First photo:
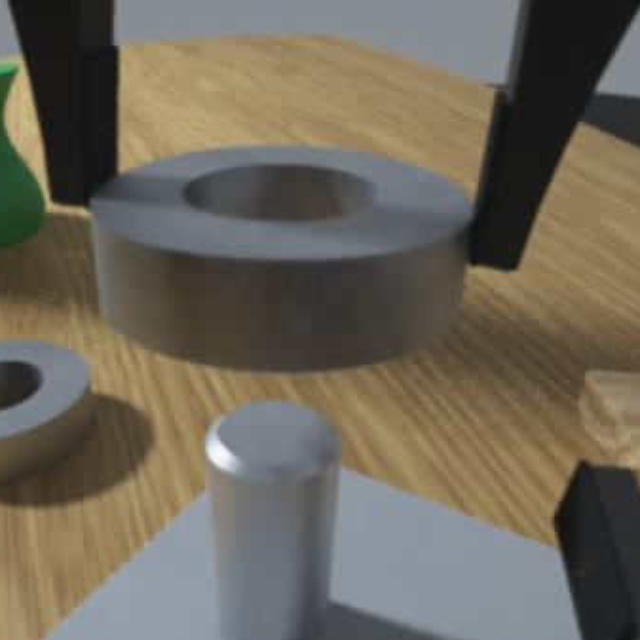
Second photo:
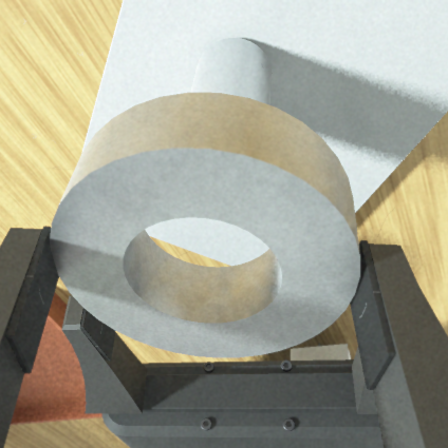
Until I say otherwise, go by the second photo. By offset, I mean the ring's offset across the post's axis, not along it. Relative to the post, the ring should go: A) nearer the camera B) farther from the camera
B
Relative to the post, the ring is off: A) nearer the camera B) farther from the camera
A
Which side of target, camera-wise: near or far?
Near.
